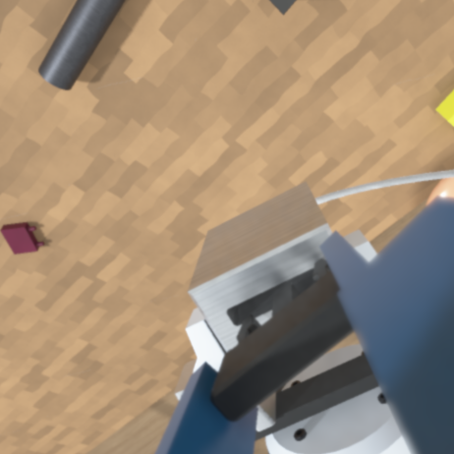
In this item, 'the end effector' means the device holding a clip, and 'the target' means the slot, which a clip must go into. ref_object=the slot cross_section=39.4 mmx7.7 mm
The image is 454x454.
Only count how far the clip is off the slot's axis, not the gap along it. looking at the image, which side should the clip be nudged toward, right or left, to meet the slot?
left
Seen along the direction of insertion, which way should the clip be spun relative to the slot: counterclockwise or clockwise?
It should be spun clockwise.
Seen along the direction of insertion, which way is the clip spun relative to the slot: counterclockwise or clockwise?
It's spun counterclockwise.
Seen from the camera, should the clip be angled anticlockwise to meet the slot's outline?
No
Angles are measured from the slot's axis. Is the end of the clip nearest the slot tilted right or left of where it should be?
right
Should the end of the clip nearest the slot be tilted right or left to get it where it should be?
left
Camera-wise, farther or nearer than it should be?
Nearer
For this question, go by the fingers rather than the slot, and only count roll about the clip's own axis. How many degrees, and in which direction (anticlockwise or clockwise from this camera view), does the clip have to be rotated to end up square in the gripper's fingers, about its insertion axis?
6°, anticlockwise
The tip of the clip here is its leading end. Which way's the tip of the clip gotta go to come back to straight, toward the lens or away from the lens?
Toward
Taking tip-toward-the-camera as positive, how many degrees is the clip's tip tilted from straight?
-12 degrees
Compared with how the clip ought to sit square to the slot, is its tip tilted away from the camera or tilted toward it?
Away from the camera
